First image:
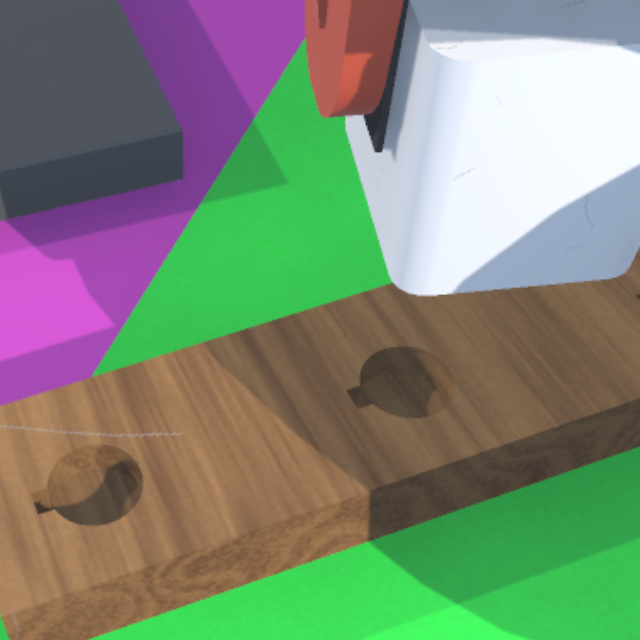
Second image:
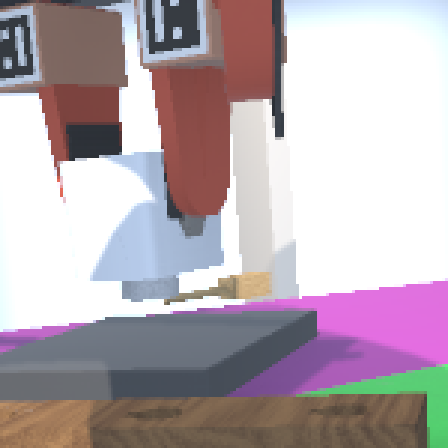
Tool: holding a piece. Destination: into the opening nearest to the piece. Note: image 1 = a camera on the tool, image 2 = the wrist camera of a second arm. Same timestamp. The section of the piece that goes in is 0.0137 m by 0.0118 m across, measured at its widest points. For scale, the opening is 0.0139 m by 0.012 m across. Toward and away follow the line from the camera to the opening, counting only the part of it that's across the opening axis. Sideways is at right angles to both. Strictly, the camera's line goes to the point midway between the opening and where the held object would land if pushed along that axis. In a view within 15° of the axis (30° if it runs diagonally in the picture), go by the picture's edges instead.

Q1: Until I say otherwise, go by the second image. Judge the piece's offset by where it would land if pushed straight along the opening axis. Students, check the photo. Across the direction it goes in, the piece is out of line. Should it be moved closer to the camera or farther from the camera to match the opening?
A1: Farther
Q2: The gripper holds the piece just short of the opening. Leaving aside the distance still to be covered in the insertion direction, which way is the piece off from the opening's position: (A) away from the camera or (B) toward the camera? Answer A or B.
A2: B
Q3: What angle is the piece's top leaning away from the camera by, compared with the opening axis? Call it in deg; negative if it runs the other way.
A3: +1
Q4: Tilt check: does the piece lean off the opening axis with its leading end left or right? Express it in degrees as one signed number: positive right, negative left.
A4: +1
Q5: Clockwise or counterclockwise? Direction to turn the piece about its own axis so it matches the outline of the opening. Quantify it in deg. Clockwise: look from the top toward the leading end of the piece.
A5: counterclockwise, 17°
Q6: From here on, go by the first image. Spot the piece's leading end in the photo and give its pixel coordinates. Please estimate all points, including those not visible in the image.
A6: (466, 225)
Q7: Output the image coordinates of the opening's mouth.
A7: (407, 381)
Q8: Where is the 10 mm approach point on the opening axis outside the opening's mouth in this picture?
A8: (420, 329)
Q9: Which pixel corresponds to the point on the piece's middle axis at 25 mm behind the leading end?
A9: (519, 11)
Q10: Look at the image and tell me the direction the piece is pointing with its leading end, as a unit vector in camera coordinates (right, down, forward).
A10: [0.10, 0.61, 0.79]
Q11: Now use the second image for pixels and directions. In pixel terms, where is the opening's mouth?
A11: (158, 413)
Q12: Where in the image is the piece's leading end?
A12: (154, 297)
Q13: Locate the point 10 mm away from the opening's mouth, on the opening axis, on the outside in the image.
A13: (154, 371)
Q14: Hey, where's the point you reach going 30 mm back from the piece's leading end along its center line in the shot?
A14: (139, 161)
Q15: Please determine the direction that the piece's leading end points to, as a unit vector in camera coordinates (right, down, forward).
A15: [0.10, 0.98, 0.18]
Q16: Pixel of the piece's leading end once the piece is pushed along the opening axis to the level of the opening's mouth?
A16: (164, 414)
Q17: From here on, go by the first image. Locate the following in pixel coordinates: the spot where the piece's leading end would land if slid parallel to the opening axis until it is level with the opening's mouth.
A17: (423, 382)
